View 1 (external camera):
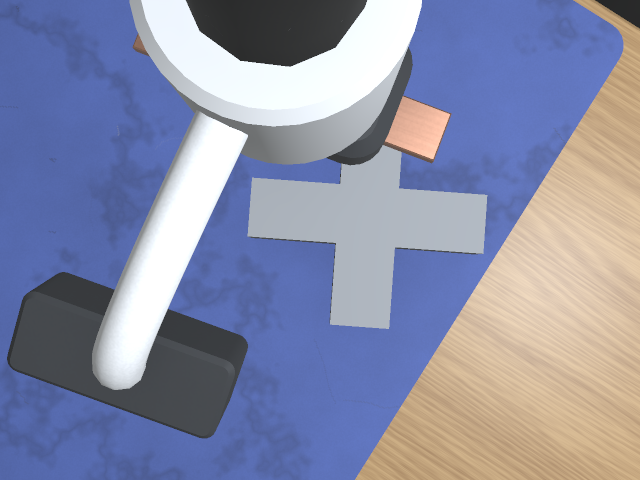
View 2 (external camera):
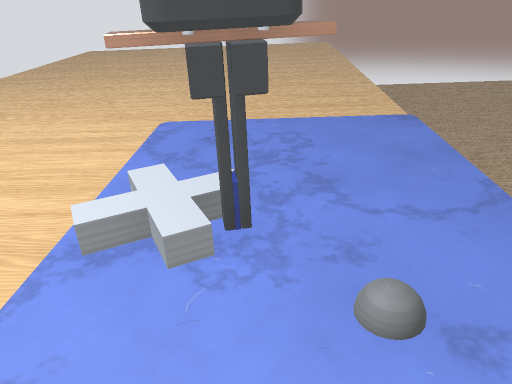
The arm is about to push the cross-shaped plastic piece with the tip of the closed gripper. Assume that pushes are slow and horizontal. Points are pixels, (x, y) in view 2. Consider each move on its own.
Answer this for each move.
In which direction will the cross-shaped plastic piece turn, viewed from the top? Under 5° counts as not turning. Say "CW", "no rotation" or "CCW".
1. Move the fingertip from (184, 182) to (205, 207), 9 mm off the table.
CW
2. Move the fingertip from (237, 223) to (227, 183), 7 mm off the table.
CCW
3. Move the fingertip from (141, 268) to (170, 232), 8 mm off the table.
CCW
